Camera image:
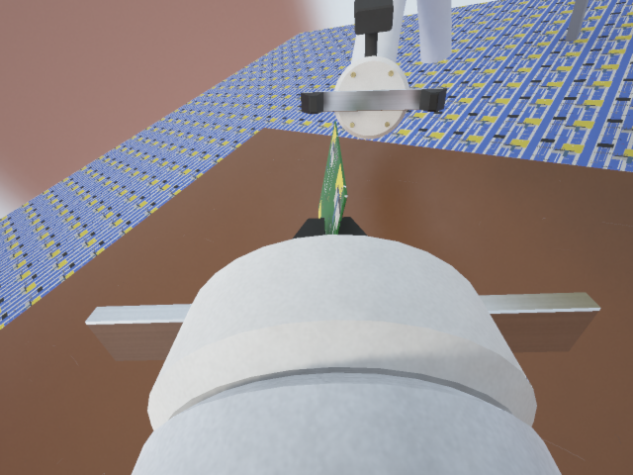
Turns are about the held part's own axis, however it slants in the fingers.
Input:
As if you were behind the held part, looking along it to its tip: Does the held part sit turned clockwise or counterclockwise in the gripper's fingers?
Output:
clockwise
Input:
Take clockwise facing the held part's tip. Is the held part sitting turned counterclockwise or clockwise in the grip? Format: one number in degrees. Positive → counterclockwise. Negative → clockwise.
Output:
12
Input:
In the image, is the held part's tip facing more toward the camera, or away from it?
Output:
away
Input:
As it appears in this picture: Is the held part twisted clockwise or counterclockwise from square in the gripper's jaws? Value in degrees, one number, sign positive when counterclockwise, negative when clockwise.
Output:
-12
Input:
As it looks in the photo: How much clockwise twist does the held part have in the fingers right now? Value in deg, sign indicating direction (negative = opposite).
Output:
12
